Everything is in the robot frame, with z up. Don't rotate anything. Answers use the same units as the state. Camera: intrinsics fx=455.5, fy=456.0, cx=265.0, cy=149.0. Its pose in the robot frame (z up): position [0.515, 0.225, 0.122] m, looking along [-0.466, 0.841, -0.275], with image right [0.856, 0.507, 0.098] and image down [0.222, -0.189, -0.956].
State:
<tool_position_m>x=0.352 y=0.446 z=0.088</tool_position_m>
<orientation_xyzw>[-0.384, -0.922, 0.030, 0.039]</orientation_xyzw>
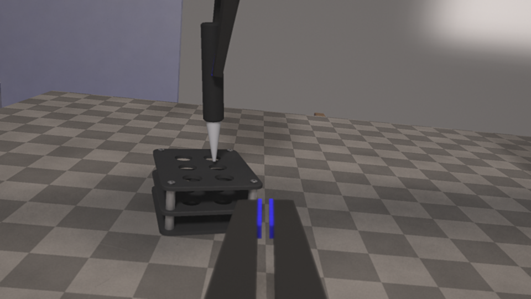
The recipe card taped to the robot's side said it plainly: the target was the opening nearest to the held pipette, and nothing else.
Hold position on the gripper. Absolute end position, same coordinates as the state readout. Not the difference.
x=0.352 y=0.446 z=0.088
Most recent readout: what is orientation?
[-0.384, -0.922, 0.030, 0.039]
